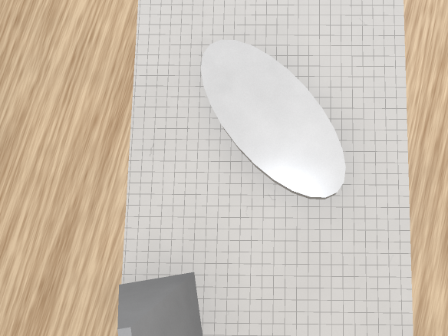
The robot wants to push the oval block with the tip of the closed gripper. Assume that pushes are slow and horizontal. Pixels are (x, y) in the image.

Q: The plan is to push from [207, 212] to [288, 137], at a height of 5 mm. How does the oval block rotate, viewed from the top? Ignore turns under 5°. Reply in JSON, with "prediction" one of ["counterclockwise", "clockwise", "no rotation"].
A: {"prediction": "counterclockwise"}
